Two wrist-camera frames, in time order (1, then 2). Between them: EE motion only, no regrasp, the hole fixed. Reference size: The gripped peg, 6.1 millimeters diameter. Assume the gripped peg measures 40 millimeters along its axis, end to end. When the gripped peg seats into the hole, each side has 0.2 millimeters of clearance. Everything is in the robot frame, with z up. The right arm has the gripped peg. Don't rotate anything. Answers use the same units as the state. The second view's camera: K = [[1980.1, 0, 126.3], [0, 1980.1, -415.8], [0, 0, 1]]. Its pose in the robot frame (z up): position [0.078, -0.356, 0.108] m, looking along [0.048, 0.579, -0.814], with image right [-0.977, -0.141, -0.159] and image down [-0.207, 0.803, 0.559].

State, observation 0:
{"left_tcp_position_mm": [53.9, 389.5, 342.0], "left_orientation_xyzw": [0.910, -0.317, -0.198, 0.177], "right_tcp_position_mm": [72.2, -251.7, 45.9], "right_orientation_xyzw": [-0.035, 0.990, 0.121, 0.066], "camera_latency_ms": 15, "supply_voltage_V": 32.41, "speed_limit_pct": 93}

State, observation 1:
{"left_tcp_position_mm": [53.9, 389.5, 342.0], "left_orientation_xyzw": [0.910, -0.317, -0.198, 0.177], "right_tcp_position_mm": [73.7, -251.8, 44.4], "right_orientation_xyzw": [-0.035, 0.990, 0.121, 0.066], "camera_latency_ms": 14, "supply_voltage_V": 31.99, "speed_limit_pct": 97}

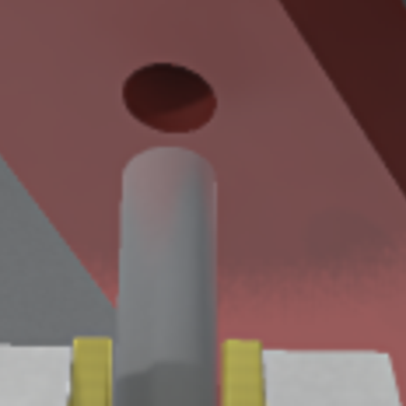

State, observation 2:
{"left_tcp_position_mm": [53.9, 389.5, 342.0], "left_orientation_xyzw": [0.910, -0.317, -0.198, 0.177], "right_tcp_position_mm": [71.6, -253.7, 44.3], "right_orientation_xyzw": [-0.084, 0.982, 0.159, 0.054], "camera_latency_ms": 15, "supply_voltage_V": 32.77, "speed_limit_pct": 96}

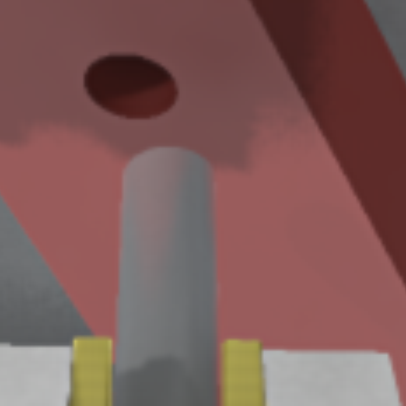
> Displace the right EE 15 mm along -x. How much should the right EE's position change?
[-15.0, 0.0, 0.0]

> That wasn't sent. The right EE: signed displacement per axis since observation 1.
[-2.1, -1.9, -0.1]
